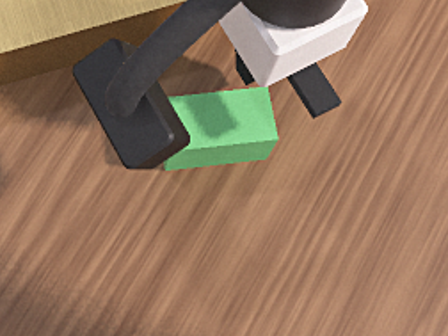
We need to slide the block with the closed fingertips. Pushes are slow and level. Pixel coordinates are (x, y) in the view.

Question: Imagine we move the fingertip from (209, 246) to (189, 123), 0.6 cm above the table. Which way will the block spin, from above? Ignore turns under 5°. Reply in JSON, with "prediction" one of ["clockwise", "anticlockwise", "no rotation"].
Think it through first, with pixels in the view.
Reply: In the view, it goes mostly up.
The center of mass is at (215, 129). Projected to the push's height, it's at (212, 136).
The push's line passes left of the center of mass.
Pushing up, left of the center of mass, turns it clockwise.
Answer: {"prediction": "clockwise"}
